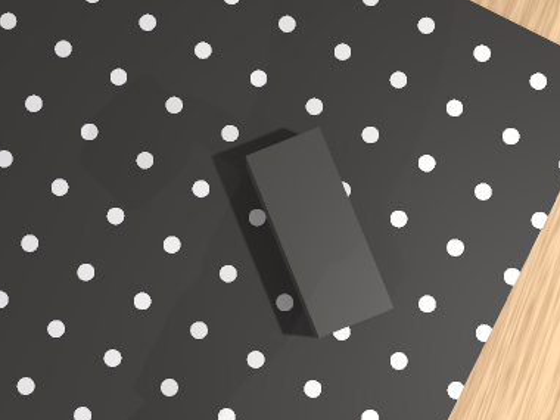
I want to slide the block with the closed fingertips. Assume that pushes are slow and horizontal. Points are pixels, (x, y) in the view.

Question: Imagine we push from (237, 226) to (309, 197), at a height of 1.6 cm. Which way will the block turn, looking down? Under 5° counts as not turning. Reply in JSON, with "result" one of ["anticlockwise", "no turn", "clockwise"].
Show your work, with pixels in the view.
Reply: In the view, it goes mostly right.
The center of mass is at (317, 234).
The push's line passes above the center of mass.
Pushing right, above the center of mass, turns it clockwise.
Answer: {"result": "clockwise"}
